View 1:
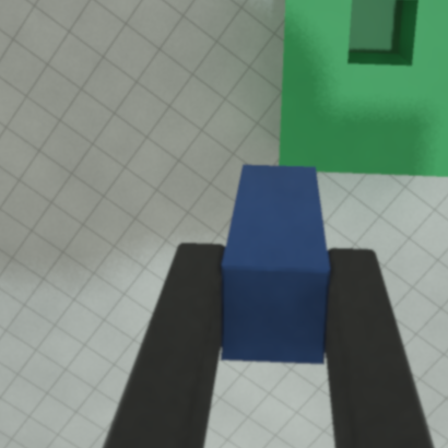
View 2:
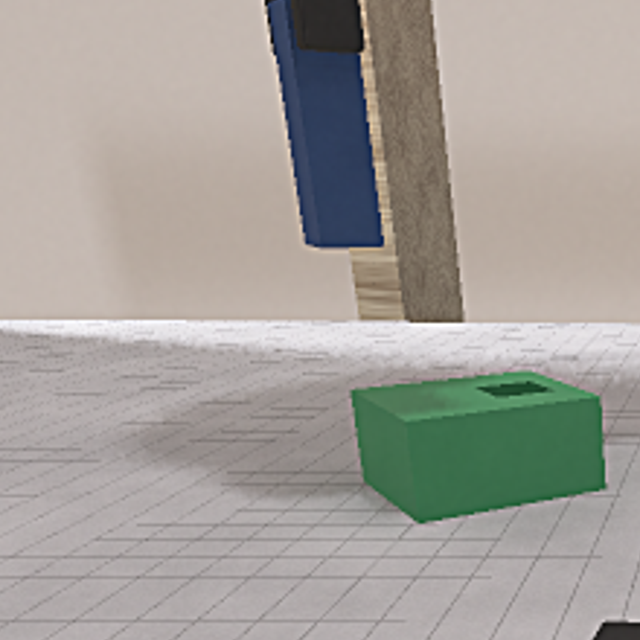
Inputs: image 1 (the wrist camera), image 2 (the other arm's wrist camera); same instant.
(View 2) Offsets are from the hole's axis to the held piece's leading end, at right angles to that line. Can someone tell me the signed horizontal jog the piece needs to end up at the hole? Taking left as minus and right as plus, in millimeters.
+41.4 mm
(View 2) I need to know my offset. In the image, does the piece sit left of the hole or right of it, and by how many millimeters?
Left of it, 41.4 mm
